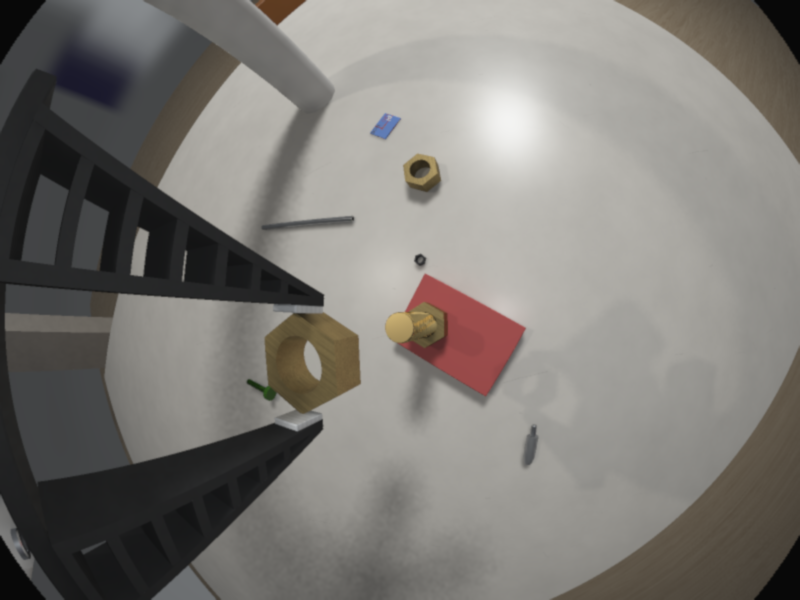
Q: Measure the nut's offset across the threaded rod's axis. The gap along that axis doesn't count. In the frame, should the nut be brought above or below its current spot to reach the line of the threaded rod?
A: Above
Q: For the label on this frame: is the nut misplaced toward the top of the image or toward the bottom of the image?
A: Bottom
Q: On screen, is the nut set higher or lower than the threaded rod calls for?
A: lower
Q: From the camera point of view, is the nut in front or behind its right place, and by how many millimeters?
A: Behind, 6.6 mm
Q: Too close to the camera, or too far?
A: Too far.
